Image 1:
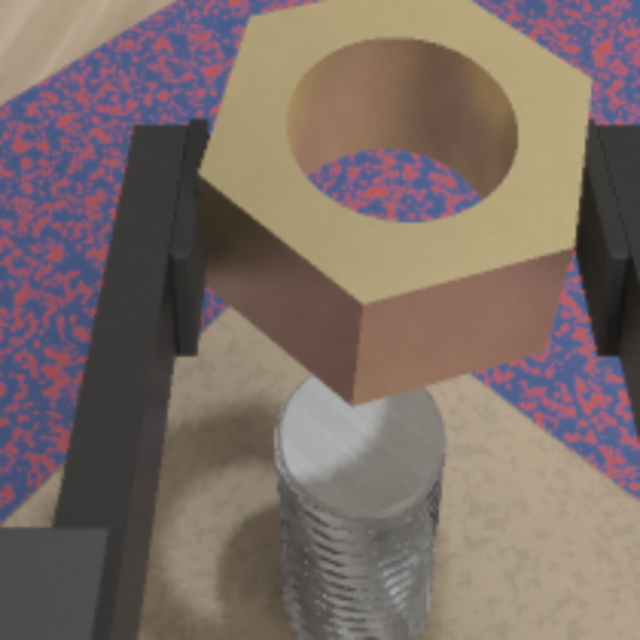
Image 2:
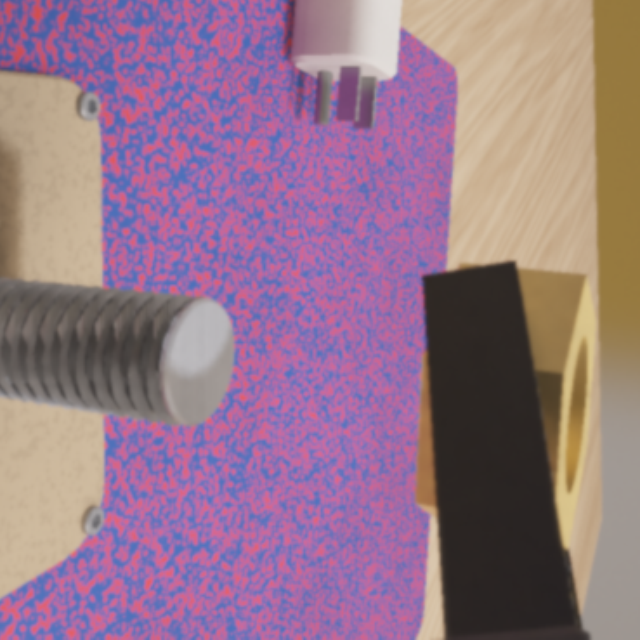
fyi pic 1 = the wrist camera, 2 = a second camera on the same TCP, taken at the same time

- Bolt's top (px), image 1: (361, 433)
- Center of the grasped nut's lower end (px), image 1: (388, 235)
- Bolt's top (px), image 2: (203, 362)
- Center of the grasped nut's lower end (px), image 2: (451, 395)
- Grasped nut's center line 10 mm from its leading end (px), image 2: (524, 406)
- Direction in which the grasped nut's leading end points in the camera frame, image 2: [-0.94, -0.07, 0.34]
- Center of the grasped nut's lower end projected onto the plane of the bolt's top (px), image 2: (211, 365)
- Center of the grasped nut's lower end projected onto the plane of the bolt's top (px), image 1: (380, 425)
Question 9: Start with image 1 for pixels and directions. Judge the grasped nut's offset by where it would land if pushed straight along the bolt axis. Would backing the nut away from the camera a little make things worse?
Yes
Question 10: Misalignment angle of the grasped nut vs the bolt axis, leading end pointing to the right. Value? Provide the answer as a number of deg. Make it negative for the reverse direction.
-2.6
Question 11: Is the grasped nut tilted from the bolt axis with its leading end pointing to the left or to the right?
Left
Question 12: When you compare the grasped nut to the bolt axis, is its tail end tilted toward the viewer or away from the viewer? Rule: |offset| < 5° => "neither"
neither
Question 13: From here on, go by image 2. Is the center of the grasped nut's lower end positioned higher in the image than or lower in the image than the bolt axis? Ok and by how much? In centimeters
0.03 cm lower
